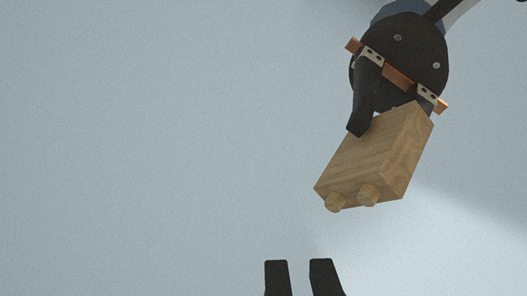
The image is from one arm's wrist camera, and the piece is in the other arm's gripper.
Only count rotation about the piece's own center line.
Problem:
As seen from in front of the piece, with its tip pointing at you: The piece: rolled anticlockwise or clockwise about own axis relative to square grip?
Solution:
clockwise
